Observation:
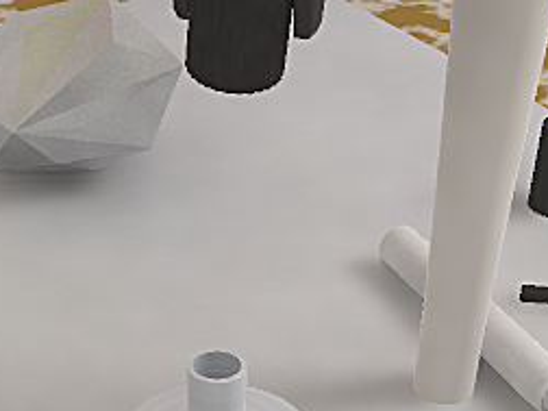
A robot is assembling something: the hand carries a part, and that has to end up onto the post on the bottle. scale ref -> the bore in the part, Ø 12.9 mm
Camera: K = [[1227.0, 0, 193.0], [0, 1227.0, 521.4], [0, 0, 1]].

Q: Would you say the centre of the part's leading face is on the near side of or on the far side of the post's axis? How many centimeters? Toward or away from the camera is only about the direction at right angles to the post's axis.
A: Far side, 2.02 cm
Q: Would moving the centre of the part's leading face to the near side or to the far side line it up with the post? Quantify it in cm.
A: Near side, 2.02 cm
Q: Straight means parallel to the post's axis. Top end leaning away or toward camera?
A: toward
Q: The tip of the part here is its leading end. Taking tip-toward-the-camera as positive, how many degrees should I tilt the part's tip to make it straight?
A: 10 degrees
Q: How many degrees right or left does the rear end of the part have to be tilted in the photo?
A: 4° left.
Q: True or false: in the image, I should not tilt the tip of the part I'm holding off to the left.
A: True
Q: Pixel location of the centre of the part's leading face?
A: (234, 66)
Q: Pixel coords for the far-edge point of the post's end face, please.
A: (217, 348)
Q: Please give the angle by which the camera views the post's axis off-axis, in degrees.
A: 56 deg
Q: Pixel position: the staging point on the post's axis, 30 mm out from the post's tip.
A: (218, 217)
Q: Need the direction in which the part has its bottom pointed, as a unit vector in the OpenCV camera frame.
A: [-0.07, 0.63, 0.78]
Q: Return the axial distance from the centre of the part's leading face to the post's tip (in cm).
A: 4.82 cm
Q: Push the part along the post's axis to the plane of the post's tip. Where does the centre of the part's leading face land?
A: (230, 308)
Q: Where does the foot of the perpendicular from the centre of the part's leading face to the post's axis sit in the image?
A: (219, 114)
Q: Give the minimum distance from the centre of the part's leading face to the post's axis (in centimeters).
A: 2.04 cm
